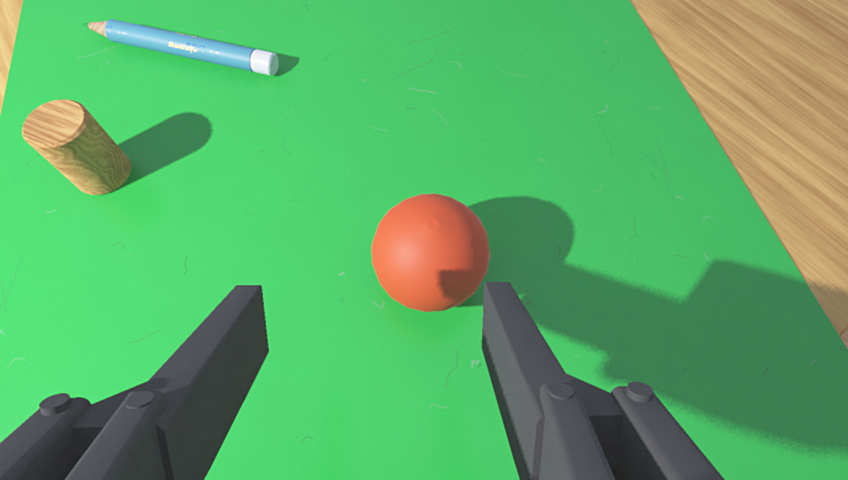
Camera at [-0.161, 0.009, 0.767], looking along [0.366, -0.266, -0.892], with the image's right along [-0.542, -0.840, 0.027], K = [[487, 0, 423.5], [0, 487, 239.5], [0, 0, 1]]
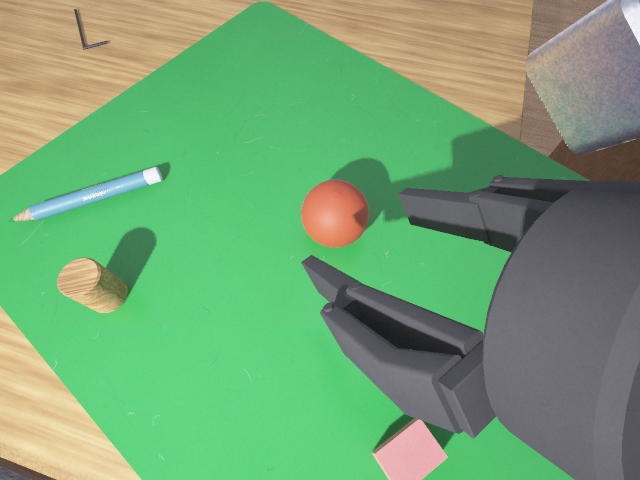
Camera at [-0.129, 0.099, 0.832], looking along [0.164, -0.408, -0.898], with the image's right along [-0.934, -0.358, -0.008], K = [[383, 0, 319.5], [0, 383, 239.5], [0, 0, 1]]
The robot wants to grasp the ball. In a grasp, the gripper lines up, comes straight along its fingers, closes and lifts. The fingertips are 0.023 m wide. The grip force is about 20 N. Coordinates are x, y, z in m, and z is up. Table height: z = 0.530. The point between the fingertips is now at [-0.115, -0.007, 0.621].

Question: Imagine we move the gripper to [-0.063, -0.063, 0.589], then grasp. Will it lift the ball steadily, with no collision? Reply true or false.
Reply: false

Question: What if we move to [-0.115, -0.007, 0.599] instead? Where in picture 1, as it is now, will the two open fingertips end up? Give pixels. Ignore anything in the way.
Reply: [282, 339] and [474, 336]

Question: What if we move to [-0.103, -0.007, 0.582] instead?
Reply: [278, 323] and [450, 320]

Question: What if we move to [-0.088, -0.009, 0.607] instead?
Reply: [250, 266] and [438, 263]

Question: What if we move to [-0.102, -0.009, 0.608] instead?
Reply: [265, 296] and [459, 293]
